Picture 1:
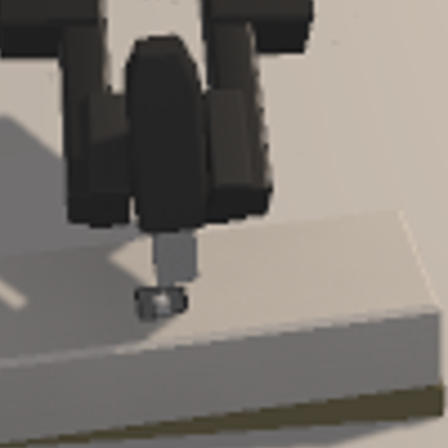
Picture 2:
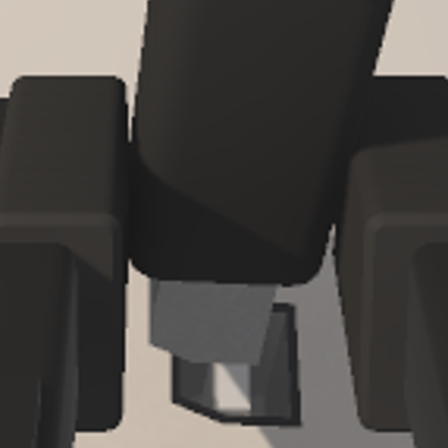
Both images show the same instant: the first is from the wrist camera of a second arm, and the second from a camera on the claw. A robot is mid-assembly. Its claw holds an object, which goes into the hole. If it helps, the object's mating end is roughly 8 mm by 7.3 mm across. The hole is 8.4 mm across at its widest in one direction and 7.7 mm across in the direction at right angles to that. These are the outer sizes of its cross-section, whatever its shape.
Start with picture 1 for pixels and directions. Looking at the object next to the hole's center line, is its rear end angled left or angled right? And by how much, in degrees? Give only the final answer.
0°
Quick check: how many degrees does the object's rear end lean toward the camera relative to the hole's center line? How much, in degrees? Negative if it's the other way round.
0
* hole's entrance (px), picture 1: (161, 301)
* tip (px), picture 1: (176, 272)
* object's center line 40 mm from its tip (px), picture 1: (161, 73)
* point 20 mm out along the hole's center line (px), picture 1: (154, 206)
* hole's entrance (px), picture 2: (234, 361)
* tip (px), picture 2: (202, 312)
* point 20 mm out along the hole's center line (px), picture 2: (271, 199)
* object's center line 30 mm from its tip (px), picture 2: (257, 35)
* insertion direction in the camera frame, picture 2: [-0.09, 0.65, 0.75]
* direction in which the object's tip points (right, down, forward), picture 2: [-0.09, 0.65, 0.75]
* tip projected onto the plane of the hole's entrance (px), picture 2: (193, 357)
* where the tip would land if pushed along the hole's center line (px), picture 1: (178, 300)
